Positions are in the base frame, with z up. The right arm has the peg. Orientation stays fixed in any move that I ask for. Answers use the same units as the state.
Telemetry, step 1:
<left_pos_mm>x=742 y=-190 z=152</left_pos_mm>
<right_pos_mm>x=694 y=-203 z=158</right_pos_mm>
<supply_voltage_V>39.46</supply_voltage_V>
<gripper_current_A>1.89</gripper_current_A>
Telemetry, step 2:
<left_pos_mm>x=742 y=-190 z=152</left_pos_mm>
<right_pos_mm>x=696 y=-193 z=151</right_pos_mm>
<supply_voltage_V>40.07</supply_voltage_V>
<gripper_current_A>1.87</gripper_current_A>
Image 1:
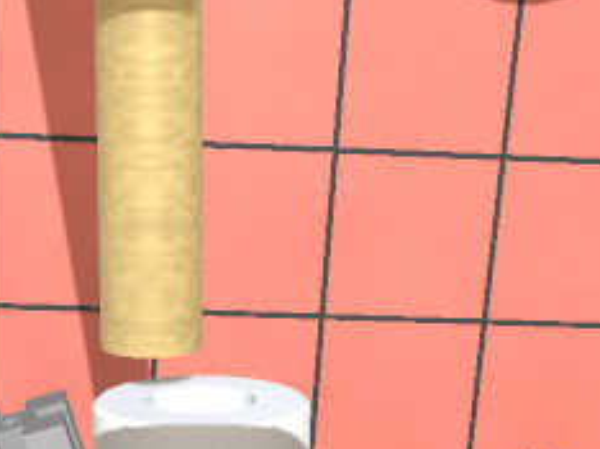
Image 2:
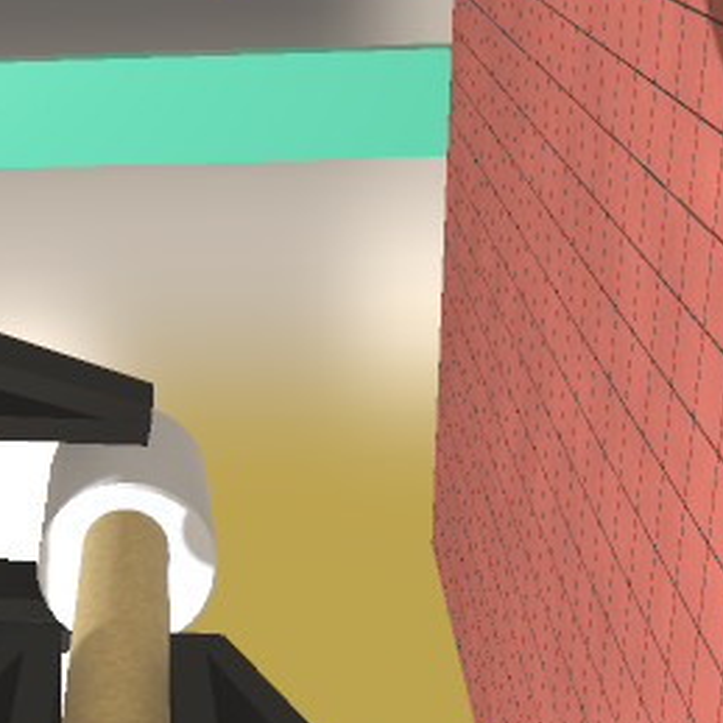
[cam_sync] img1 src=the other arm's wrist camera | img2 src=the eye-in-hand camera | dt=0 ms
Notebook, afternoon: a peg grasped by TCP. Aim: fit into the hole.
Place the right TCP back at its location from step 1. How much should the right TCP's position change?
x=-2 y=-10 z=7
